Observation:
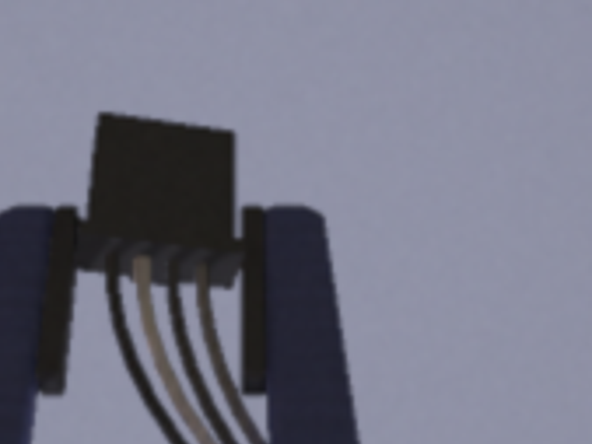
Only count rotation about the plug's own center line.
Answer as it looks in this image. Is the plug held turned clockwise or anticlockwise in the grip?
Clockwise
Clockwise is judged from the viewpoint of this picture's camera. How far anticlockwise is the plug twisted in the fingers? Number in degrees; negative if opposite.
-11.5
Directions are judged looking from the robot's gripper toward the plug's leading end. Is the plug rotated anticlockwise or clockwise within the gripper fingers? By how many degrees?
11.5° clockwise
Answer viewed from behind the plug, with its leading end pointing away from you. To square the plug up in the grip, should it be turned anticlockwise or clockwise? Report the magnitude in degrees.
11.5° anticlockwise
